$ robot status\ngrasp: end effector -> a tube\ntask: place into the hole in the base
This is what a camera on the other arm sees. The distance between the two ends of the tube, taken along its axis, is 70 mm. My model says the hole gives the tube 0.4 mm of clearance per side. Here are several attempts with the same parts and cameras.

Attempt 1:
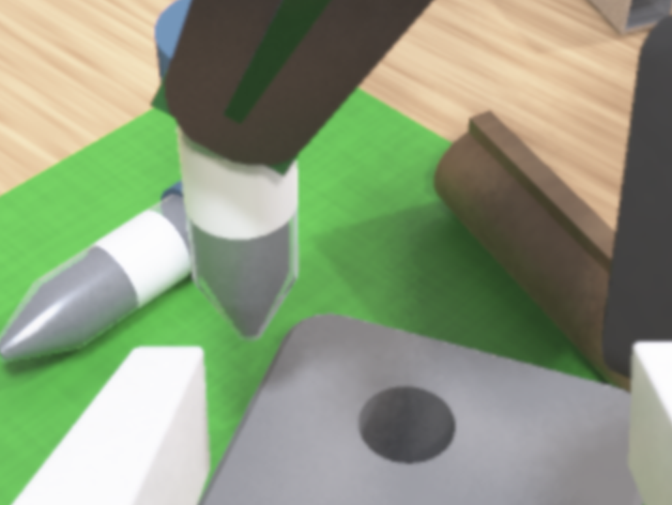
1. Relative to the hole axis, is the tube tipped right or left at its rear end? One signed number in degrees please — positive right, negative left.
0
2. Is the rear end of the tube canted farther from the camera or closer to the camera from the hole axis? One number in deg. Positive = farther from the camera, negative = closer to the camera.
0
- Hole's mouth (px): [407, 423]
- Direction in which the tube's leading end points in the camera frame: [-0.03, 0.69, 0.72]

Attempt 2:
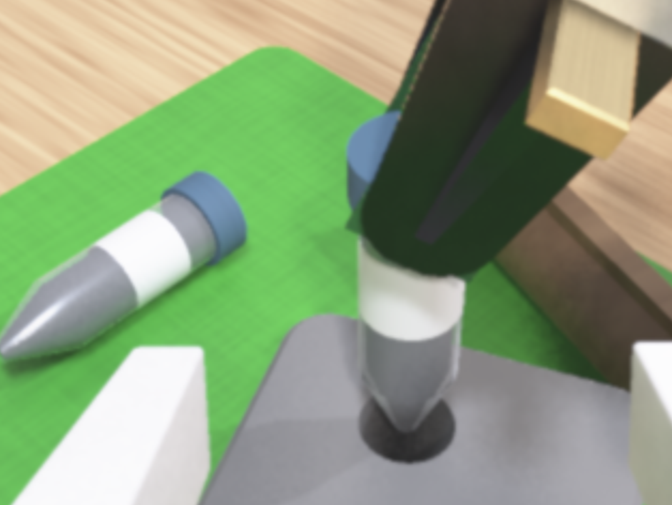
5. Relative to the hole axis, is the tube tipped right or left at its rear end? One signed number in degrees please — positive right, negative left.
-2
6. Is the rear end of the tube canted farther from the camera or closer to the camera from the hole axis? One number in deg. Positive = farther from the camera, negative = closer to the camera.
3
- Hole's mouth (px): [407, 423]
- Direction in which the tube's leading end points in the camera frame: [-0.01, 0.72, 0.69]
